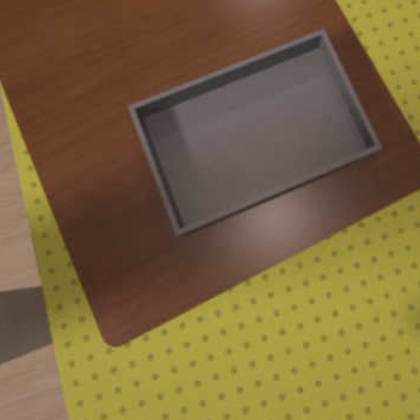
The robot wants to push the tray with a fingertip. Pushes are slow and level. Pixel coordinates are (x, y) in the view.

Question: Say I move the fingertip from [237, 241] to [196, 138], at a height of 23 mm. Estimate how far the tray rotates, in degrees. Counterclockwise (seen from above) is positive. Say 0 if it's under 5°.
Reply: -33

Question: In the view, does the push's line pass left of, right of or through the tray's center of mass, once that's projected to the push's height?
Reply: Left of it

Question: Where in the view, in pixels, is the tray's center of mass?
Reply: [255, 133]

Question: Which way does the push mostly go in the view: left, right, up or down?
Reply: up
